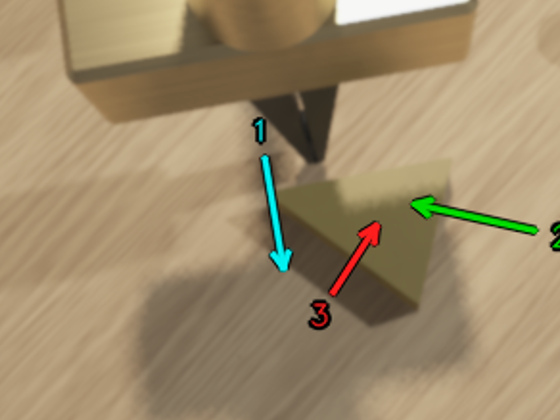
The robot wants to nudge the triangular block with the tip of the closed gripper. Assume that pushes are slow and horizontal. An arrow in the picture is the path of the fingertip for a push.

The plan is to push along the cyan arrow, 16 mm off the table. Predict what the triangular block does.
It slides, and turns counterclockwise by about 40° (seen from above).
